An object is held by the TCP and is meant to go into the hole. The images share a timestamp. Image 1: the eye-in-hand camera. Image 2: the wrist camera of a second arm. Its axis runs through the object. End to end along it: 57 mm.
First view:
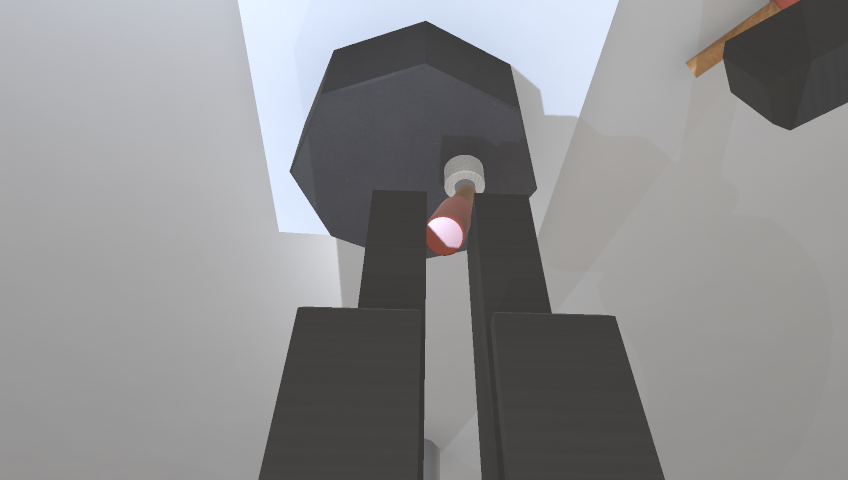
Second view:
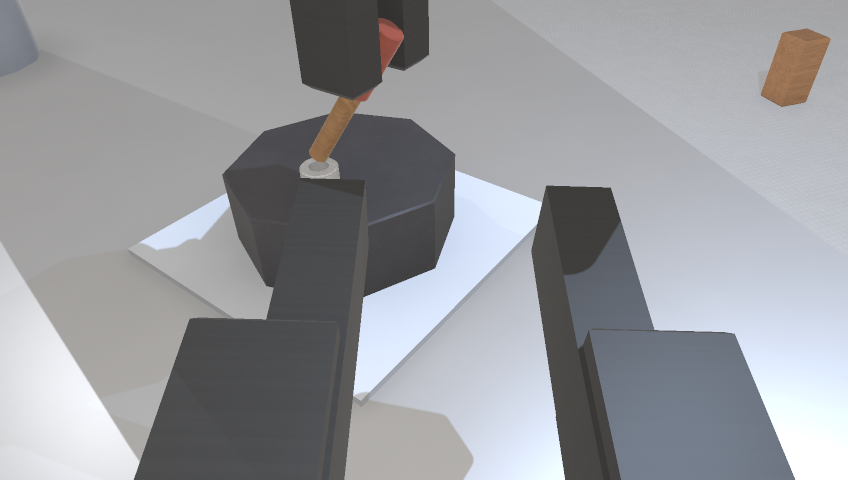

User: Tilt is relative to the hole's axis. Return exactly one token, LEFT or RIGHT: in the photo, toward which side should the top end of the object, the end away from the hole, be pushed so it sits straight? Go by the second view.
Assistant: LEFT
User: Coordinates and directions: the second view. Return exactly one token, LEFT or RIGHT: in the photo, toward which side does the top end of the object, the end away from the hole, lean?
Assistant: RIGHT
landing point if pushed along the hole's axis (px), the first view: (465, 185)
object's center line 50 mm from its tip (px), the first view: (447, 229)
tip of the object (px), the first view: (466, 194)
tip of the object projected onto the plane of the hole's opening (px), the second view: (320, 167)
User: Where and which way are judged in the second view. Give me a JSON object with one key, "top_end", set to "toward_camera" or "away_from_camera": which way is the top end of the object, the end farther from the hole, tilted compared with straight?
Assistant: {"top_end": "toward_camera"}
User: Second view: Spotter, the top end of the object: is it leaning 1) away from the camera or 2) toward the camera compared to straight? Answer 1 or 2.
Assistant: 2
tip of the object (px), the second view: (318, 154)
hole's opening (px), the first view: (464, 187)
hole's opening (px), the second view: (318, 166)
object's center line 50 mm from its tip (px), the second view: (380, 45)
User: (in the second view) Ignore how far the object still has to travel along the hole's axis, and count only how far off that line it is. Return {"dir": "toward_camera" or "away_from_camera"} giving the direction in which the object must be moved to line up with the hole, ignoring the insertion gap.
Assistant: {"dir": "away_from_camera"}
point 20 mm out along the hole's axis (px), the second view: (311, 116)
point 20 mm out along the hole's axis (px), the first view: (467, 226)
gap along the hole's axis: 5.2 mm
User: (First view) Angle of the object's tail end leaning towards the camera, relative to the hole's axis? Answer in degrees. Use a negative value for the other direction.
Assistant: +31
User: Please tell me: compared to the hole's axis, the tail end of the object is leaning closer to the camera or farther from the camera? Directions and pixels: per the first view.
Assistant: closer
